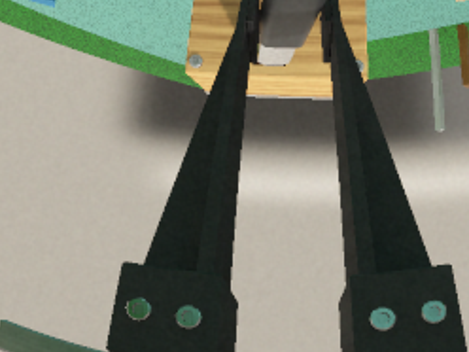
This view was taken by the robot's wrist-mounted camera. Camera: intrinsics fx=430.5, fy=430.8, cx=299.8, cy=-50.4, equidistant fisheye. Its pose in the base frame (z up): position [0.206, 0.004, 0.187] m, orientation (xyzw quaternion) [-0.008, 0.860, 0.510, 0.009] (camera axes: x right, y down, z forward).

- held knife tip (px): (272, 64)
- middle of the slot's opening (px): (268, 62)
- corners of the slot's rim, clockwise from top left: (252, 58), (285, 59), (285, 66), (252, 65)
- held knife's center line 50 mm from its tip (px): (282, 32)
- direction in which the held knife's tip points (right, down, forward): [-0.13, 0.48, 0.87]
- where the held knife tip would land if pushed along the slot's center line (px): (273, 67)
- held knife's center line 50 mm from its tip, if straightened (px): (264, 32)
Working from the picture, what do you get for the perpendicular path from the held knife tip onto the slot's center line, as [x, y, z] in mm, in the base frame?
[2.3, 0.0, -2.7]
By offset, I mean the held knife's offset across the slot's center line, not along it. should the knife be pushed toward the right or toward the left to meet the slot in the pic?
toward the left
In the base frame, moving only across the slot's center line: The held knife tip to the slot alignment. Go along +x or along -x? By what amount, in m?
+x, 0.0023 m
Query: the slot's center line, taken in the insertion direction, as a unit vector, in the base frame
[0.00, 1.00, 0.00]
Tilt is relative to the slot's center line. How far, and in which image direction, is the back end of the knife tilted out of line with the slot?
7° to the right
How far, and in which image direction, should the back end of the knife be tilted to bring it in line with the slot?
7° to the left
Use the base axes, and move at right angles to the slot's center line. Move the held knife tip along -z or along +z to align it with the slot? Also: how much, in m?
-z, 0.0027 m
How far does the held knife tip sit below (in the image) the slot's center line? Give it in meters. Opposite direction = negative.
+0.0028
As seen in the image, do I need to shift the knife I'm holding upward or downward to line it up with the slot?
upward
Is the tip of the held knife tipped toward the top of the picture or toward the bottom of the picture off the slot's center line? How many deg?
0°
